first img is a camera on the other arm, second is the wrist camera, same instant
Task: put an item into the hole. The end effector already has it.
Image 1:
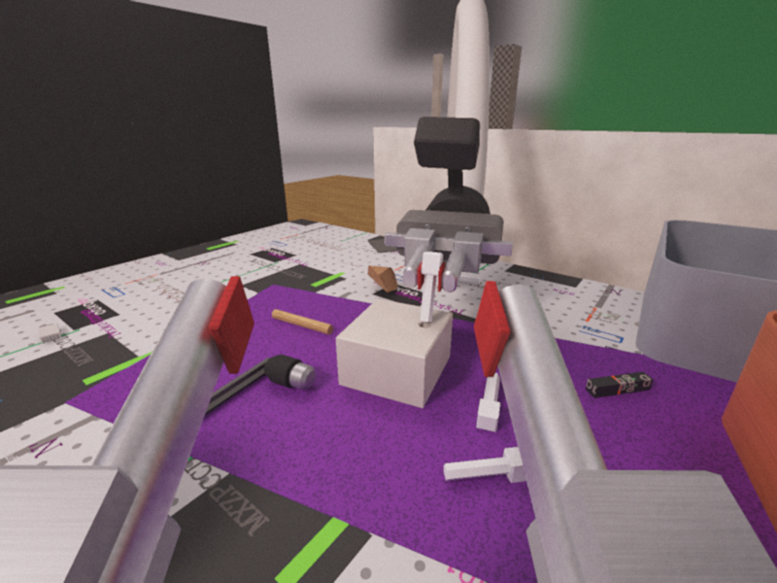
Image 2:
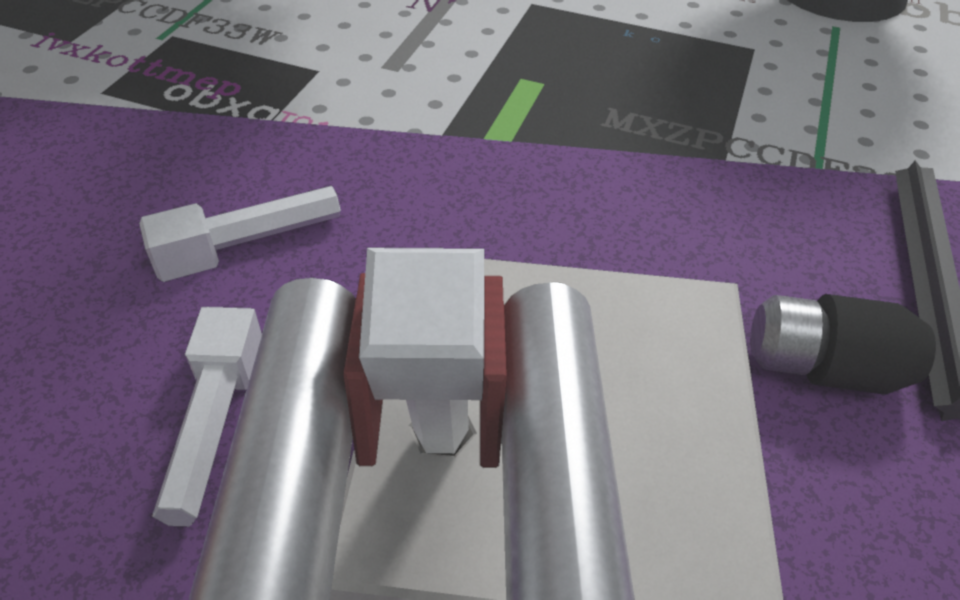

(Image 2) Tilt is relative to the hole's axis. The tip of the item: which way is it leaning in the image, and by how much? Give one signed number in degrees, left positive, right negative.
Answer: -2°
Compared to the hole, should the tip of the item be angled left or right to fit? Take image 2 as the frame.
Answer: Left.
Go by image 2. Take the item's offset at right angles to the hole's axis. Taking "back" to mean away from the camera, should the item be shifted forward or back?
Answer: back
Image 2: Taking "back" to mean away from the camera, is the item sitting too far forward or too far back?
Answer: too far forward
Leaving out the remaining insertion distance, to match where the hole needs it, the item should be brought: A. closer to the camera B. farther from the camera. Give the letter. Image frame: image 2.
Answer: B
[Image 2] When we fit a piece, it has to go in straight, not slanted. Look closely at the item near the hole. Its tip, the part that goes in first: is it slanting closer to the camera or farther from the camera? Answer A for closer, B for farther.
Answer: B
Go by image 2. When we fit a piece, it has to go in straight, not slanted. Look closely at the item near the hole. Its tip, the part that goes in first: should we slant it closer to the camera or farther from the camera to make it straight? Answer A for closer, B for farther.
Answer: A
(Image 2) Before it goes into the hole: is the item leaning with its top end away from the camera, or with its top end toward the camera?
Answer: toward
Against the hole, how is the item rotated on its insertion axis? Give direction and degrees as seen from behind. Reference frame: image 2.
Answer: Anticlockwise 7°
